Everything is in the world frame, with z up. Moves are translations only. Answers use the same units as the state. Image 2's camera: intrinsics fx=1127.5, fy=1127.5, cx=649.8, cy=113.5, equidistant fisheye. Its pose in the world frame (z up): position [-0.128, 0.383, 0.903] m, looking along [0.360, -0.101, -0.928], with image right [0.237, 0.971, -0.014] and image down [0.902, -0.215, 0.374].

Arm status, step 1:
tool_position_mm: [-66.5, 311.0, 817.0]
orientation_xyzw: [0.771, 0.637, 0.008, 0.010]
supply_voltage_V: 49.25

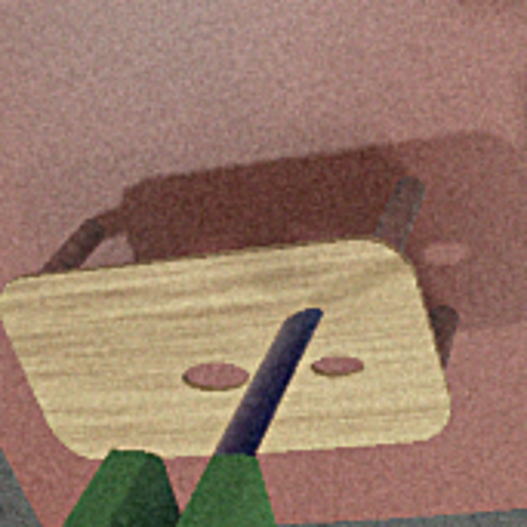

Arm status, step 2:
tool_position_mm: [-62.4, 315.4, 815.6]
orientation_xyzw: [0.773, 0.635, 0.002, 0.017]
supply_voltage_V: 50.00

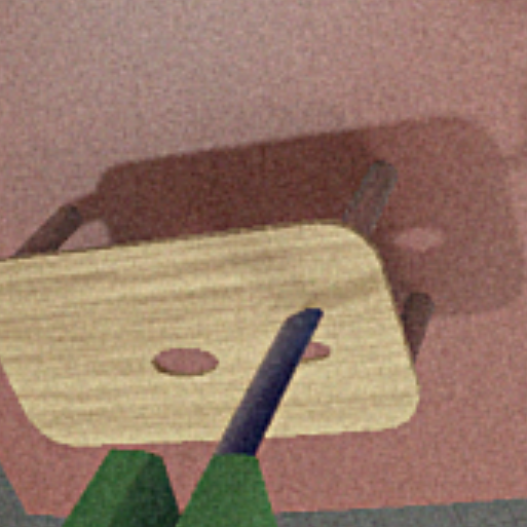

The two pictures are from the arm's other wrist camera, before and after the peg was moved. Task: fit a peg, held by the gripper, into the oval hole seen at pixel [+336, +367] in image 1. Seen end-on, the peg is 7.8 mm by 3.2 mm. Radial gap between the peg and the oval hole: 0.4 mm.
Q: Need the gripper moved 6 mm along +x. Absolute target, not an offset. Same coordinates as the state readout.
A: [-56.4, 315.4, 815.6]
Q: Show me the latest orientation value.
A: [0.773, 0.635, 0.002, 0.017]
